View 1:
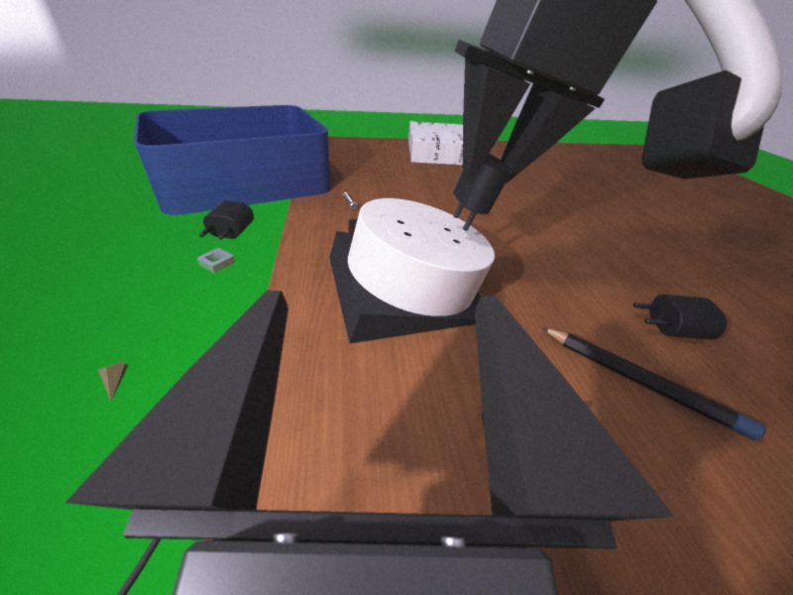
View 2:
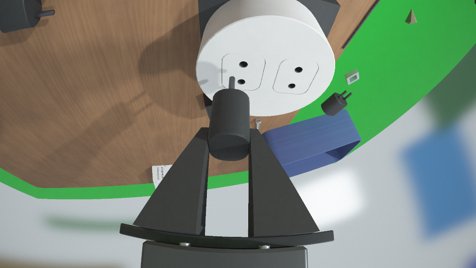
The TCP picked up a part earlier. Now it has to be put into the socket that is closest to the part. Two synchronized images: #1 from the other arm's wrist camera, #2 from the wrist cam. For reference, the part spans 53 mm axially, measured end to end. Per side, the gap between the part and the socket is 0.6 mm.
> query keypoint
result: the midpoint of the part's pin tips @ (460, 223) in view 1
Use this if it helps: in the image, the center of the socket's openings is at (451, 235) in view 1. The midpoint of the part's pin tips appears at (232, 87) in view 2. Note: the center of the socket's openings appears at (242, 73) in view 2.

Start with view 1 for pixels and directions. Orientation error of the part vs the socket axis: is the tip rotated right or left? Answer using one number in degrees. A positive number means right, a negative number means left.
-3

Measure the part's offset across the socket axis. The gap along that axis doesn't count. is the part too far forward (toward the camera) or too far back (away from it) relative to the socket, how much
too far back, 9.9 mm

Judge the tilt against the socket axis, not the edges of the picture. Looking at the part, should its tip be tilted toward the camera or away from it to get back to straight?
toward

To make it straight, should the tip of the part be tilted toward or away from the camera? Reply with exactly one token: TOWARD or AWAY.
TOWARD

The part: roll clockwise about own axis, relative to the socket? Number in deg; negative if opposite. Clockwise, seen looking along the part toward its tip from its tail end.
-2

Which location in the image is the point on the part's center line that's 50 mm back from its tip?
(489, 164)

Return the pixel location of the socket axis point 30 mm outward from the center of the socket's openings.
(467, 200)

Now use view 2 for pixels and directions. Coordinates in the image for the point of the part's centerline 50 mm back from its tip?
(228, 144)

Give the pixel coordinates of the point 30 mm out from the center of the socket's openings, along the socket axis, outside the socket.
(242, 105)

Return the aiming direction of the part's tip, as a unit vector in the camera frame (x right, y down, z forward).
[0.03, -0.84, 0.54]

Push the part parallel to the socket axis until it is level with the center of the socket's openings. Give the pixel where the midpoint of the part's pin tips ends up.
(232, 79)

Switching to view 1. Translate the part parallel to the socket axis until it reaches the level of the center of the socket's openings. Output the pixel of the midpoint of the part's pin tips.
(456, 232)
